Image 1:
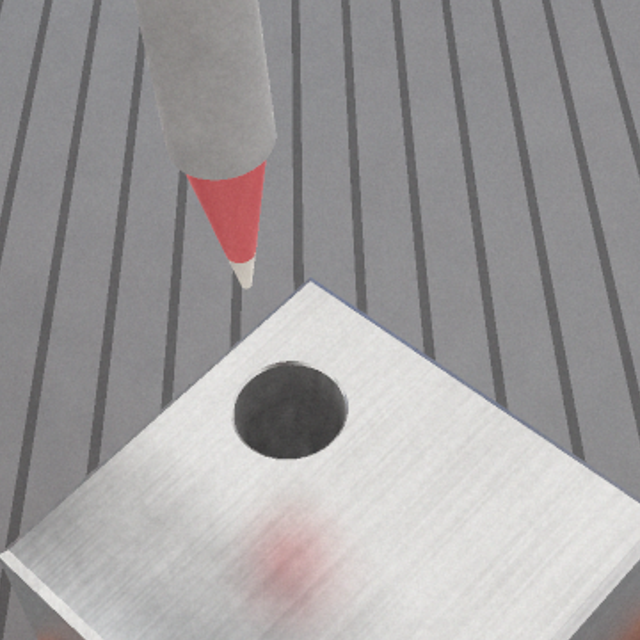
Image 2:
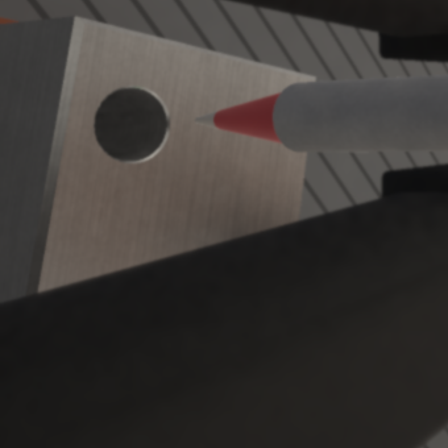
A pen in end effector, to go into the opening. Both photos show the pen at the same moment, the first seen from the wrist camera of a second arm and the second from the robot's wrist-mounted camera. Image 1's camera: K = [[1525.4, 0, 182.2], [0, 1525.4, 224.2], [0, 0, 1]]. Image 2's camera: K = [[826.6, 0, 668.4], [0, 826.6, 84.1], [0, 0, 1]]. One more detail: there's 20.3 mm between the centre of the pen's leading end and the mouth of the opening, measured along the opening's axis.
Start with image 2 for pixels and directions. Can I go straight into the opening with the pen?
Not yet. Shift the pen 3 mm away from the camera. Then push it straight in.
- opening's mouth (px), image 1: (289, 409)
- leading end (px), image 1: (246, 284)
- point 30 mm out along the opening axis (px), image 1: (262, 240)
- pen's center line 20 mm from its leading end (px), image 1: (223, 155)
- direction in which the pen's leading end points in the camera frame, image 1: [0.14, 0.65, 0.75]
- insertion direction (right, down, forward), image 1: [0.14, 0.65, 0.75]
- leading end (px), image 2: (197, 120)
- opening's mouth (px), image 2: (133, 124)
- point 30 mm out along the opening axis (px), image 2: (259, 121)
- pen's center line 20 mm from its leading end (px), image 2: (290, 117)
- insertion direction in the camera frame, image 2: [-0.92, 0.04, 0.38]
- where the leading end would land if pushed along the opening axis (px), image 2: (113, 122)
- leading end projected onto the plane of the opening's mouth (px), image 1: (265, 394)
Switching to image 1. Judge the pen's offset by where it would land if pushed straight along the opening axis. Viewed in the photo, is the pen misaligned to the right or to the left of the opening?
Left
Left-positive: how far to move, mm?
-2 mm
